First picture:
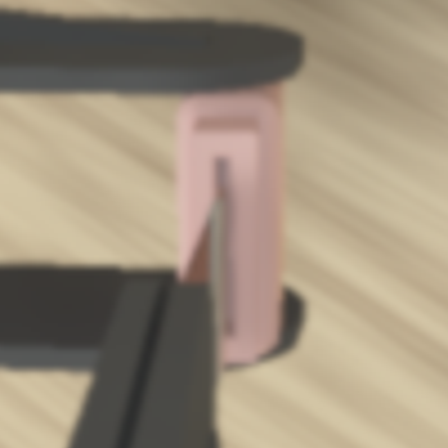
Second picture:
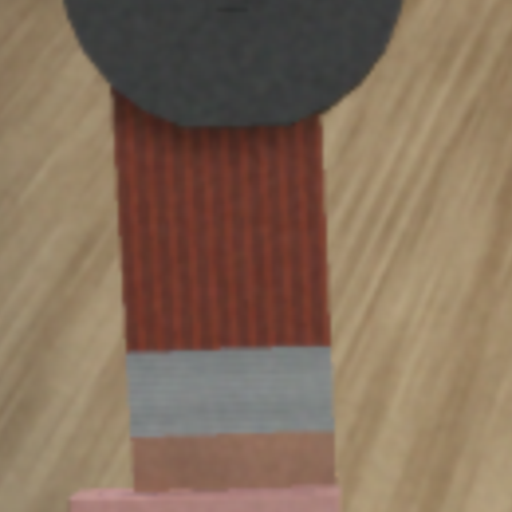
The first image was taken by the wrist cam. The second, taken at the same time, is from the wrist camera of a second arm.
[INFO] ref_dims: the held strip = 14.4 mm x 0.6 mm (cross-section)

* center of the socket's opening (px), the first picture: (224, 248)
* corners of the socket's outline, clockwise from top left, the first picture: (217, 157), (231, 157), (232, 337), (218, 337)
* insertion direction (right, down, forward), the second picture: [0.03, 0.97, 0.25]
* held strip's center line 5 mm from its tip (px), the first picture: (216, 293)
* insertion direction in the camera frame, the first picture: [0.05, -0.37, 0.93]
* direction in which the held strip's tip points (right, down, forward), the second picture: [0.05, 0.96, 0.29]
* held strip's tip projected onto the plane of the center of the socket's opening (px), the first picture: (223, 273)
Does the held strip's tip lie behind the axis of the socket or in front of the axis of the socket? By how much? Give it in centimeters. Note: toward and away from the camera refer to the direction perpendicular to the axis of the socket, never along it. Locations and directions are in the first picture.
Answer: behind, 0.20 cm
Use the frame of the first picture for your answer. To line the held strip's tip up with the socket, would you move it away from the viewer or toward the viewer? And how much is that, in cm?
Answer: toward, 0.20 cm
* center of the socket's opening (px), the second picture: (206, 492)
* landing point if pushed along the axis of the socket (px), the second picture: (234, 492)
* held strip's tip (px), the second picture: (234, 488)
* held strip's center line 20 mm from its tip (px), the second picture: (221, 206)
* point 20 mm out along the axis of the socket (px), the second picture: (199, 211)
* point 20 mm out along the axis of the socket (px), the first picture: (209, 333)
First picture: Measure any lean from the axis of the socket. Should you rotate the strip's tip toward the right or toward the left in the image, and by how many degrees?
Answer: Toward the left, 3.0°
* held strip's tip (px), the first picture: (223, 274)
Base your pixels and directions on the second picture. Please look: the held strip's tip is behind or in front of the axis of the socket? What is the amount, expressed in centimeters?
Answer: in front, 0.03 cm
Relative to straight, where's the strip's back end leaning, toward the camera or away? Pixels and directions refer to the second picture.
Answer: It's leaning toward the camera.
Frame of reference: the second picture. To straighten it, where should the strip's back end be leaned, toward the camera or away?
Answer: It should be leaned away from the camera.
